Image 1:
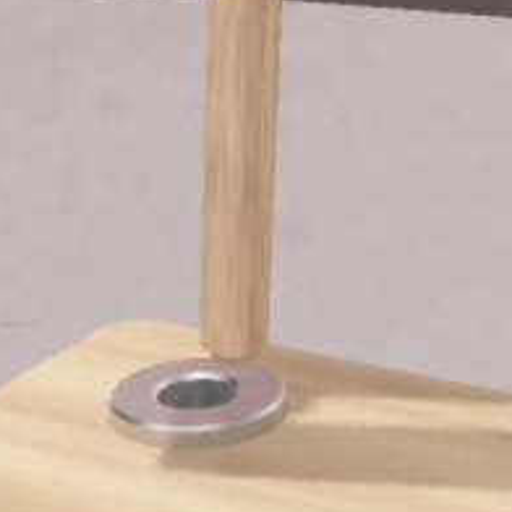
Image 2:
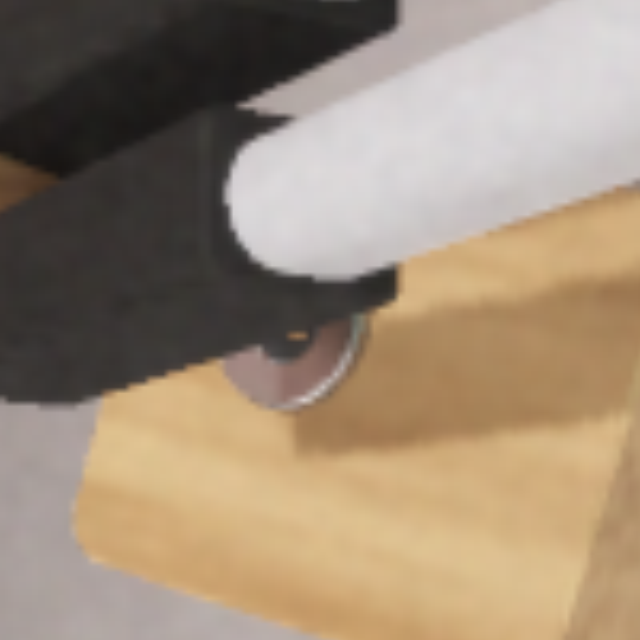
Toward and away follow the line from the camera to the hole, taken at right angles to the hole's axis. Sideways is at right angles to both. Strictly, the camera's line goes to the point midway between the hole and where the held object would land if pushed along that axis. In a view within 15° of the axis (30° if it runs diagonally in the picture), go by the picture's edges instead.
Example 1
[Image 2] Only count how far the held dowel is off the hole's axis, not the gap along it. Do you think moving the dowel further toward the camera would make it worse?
Yes
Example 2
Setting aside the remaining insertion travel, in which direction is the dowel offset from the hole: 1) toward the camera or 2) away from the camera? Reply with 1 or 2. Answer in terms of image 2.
1
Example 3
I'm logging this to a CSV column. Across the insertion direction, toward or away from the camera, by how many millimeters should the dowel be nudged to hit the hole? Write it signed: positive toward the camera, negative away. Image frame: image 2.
-3
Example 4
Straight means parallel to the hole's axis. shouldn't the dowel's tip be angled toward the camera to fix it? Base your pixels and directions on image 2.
yes
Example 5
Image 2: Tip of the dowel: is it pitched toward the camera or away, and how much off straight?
Away, 6°
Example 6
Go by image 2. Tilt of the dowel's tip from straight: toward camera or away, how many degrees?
Away, 6°
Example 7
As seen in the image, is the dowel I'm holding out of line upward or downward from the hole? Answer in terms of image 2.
upward
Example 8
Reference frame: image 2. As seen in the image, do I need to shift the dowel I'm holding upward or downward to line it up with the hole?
downward
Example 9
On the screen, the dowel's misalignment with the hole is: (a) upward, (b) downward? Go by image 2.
(a) upward
